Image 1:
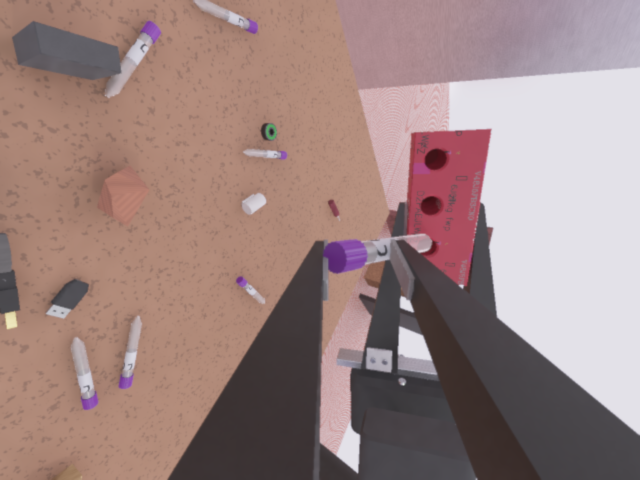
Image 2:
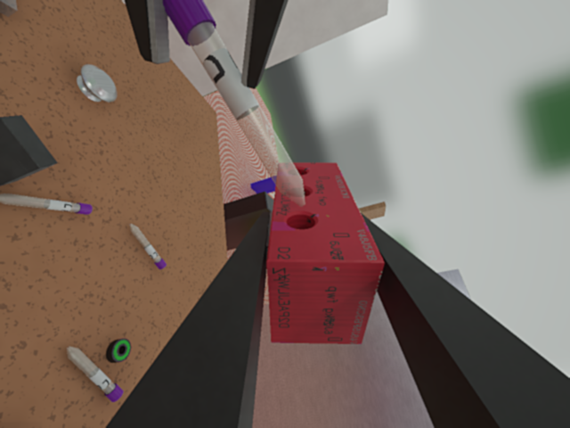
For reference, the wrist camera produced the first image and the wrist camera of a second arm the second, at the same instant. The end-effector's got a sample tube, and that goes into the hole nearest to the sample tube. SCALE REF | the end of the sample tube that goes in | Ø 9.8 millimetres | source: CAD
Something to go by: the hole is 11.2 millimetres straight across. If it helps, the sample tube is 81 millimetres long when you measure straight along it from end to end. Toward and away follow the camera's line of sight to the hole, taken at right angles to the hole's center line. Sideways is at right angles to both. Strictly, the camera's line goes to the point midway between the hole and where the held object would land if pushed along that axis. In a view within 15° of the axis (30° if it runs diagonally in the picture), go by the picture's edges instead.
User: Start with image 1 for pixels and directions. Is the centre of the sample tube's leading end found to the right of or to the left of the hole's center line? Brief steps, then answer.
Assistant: Tip at (429, 241), hole at (426, 247)
Gap along the axis ≈ 3.4 mm
Pushed straight in, it lands at (429, 239)
Its miss has a component of 4.4 px to the right
Scale that way ≈ 1.81 px/mm
Offset = 4.4 / 1.81 = 2.4 mm
So: right

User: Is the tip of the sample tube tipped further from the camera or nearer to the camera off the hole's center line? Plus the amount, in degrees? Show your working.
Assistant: Tip at (429, 241)
50 mm back along its center line: (380, 249)
If it were straight, that would be at (442, 284)
The difference has a component of 38.0 px nearer to the camera
At about 2.13 px/mm, that's 38.0 / 2.13 = 17.8 mm
Its back end leans asin(17.8 / 50) = 21° that way, so its tip points further from the camera
So: 21 degrees further

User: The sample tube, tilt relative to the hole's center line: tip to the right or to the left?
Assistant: right

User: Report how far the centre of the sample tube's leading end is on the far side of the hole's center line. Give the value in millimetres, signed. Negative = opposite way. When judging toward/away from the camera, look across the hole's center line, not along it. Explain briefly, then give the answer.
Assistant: Image 1: tip at (429, 241), hole at (426, 247)
Image 2: tip at (302, 205), hole at (300, 219)
Let g be the gap along the axis, d the offset away from image 1's camera, and s the offset to the right in image 1
s ≈ 2.4 mm
In image 1 it looks -3.2 mm out along the axis: 0.38 g + 0.92 d - 0.02 s = -3.2
In image 2 it looks 5.8 mm out along the axis: 0.84 g - 0.5 d + 0.2 s = 5.8
Solving: g = 3.4 mm, d = -4.8 mm
So: -4.8
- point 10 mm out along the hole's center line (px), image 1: (428, 254)
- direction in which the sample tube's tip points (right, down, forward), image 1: [0.72, -0.07, 0.69]
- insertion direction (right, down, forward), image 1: [0.26, -0.35, 0.90]
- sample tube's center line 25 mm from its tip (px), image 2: (269, 149)
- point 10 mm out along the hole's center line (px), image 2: (301, 196)
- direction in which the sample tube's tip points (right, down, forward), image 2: [0.51, 0.82, 0.25]
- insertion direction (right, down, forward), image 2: [0.00, 0.85, 0.52]
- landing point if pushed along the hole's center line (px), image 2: (302, 212)

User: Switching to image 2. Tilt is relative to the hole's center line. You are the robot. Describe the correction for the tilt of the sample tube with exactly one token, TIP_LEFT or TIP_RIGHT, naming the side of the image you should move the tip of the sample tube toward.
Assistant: TIP_LEFT
